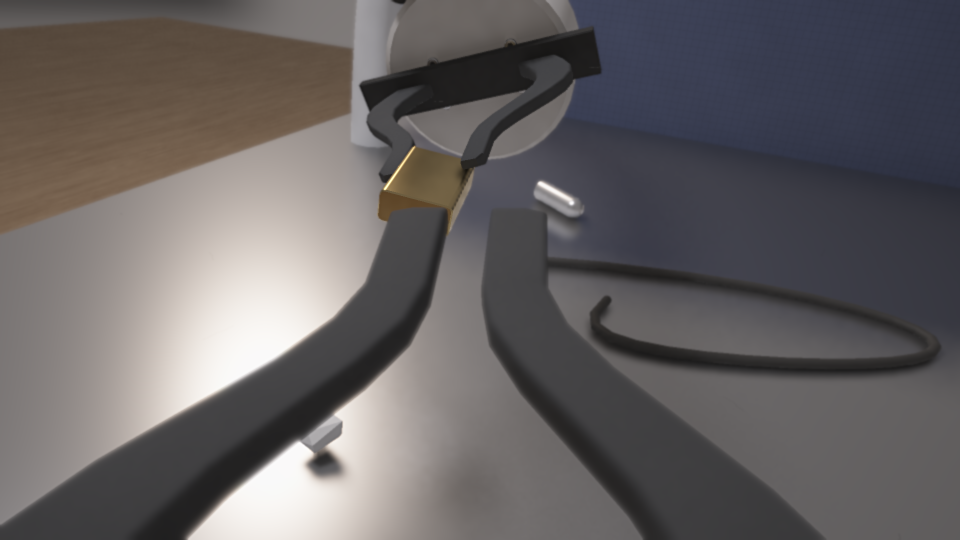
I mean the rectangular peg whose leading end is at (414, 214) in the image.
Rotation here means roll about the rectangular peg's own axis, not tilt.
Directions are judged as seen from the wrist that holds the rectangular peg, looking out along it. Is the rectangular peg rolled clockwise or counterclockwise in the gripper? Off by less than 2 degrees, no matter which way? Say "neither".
counterclockwise
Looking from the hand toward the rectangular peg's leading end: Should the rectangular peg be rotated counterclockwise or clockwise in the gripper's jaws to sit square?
clockwise
